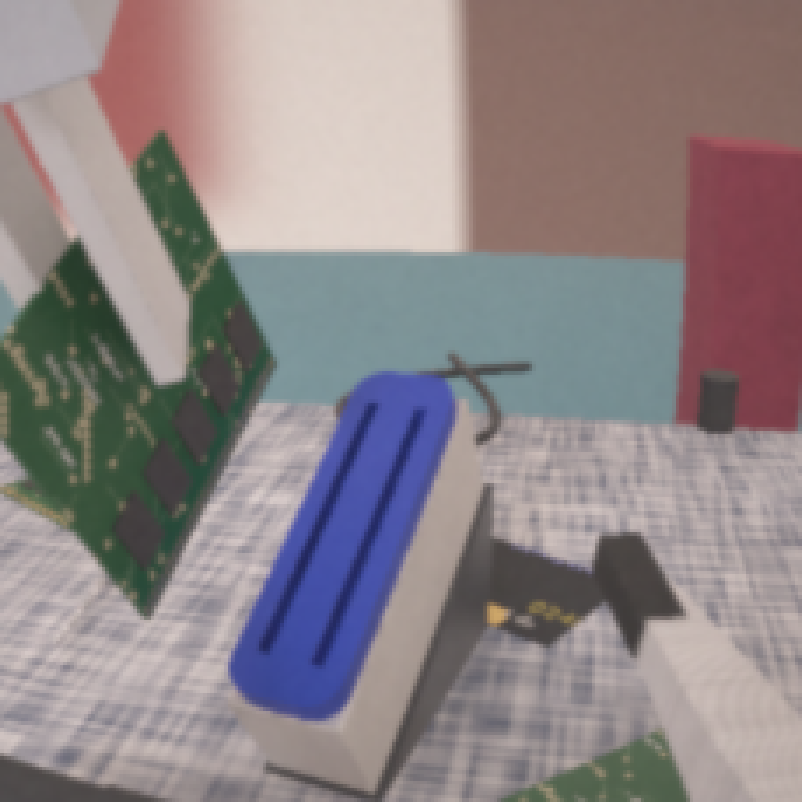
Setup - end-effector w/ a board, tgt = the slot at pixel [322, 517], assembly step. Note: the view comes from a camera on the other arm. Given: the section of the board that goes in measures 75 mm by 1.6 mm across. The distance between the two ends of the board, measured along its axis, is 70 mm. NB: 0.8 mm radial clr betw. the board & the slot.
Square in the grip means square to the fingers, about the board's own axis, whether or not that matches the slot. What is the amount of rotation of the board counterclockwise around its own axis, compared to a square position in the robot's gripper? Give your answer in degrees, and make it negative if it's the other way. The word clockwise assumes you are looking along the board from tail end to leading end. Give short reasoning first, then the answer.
Across its leading end, its midline runs from (150, 614) to (272, 368)
Square in the fingers, that would run from (213, 612) to (218, 376)
So it's rolled about 24° clockwise
Answer: -24
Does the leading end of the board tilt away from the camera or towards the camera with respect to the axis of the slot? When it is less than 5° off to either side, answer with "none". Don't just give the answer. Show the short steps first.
Leading end at (216, 481)
50 mm back along its center line: (119, 319)
If it were straight, that would be at (132, 320)
The difference has a component of 7.1 px away from the camera
At about 2.97 px/mm, that's 7.1 / 2.97 = 2.4 mm
Its tail end leans asin(2.4 / 50) = 3° that way, so its leading end points towards the camera
Answer: none
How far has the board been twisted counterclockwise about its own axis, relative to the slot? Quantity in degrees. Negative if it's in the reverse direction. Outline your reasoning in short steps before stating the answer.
Across its leading end, its midline runs from (150, 614) to (272, 368)
Matched to the slot, that would run from (146, 613) to (276, 369)
So it's rolled about 2° counterclockwise
Answer: 2
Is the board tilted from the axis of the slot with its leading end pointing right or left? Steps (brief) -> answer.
Leading end at (216, 481)
50 mm back along its center line: (119, 319)
If it were straight, that would be at (132, 320)
The difference has a component of 12.3 px left
At about 5.17 px/mm, that's 12.3 / 5.17 = 2.4 mm
Its tail end leans asin(2.4 / 50) = 3° that way, so its leading end points right
Answer: right
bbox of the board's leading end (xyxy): [147, 368, 275, 615]
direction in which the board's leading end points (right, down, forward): [0.34, 0.64, 0.68]
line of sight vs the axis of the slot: 39°
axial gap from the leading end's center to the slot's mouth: 24.1 mm
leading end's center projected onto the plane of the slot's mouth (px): (247, 542)
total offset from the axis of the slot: 19.4 mm
